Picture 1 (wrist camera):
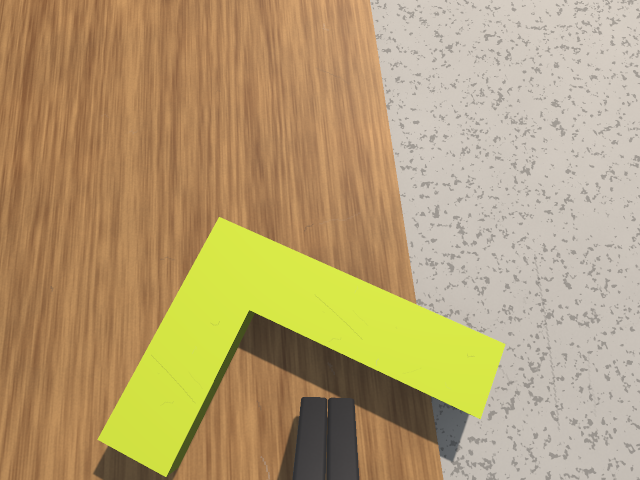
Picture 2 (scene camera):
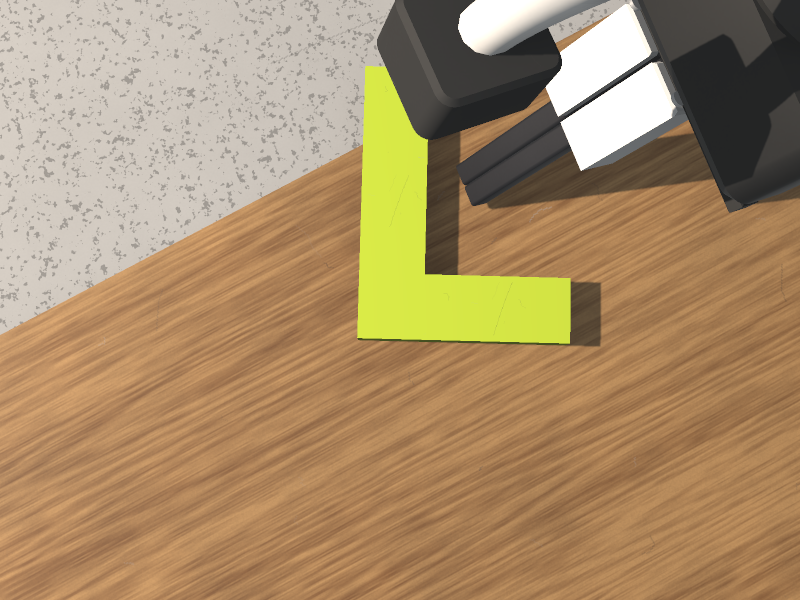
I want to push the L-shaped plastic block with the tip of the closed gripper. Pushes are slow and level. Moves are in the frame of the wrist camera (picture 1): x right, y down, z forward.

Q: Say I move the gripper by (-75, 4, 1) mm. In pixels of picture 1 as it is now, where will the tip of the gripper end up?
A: (114, 417)

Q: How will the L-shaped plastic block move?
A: It slides, and turns clockwise by about 25° (seen from above).
